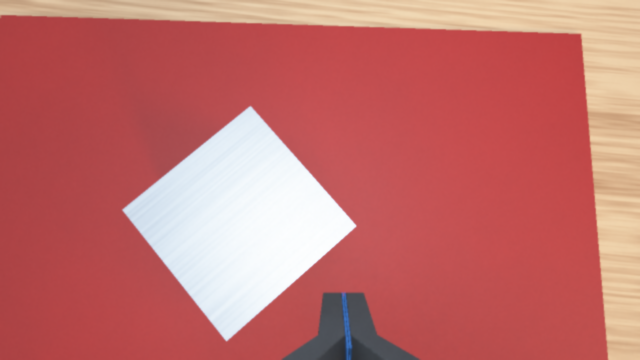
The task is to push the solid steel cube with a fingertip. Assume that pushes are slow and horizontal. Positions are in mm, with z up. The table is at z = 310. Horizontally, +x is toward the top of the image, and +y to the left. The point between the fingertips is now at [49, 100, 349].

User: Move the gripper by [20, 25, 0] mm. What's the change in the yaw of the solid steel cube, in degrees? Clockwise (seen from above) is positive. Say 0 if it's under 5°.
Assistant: 0

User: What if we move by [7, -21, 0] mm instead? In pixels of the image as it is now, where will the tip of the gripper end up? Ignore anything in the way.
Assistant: [396, 292]

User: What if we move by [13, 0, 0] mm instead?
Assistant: [342, 275]
